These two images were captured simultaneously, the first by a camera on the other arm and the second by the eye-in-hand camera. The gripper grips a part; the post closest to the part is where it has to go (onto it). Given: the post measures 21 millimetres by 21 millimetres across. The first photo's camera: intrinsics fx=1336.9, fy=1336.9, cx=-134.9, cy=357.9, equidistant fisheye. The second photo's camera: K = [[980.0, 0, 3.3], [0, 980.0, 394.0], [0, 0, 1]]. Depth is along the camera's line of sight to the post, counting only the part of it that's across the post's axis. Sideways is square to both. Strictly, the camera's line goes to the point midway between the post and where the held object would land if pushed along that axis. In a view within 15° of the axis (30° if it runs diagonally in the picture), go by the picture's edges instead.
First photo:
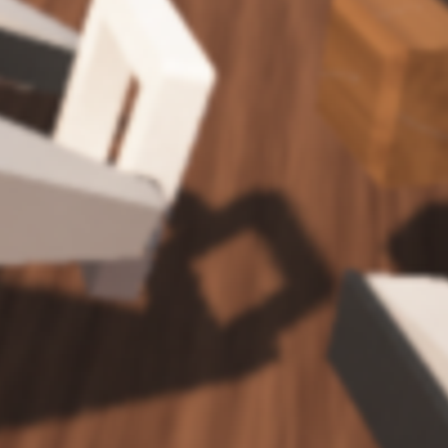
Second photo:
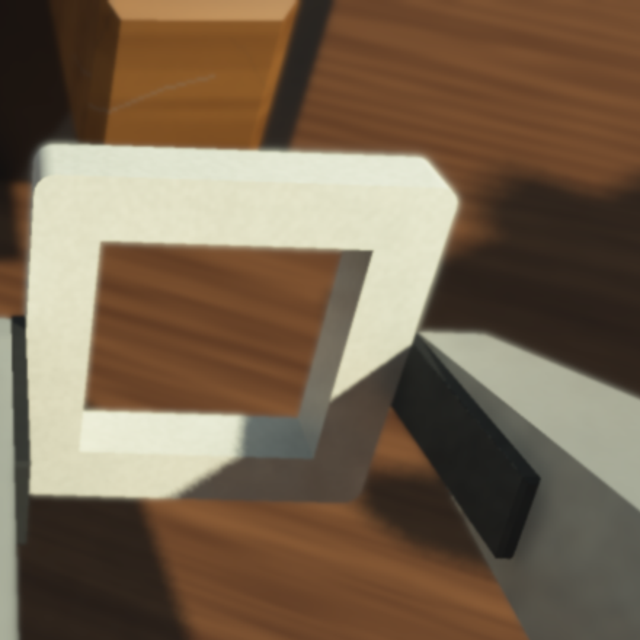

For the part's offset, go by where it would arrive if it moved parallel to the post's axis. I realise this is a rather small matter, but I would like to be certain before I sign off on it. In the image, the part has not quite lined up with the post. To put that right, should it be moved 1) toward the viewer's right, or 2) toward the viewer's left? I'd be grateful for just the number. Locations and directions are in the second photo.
1

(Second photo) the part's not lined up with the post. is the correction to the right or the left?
to the right

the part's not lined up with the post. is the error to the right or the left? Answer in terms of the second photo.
to the left

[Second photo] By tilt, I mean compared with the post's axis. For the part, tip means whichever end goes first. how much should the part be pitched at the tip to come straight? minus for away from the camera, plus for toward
+13.0°

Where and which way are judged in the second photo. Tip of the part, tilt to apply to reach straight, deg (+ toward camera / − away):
13.0°

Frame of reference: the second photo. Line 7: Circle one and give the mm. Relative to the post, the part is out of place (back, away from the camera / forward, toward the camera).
Back, away from the camera, 4.9 mm

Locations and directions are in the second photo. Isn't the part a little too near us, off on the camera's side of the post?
No

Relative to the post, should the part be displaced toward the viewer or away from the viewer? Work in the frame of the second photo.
Toward the viewer
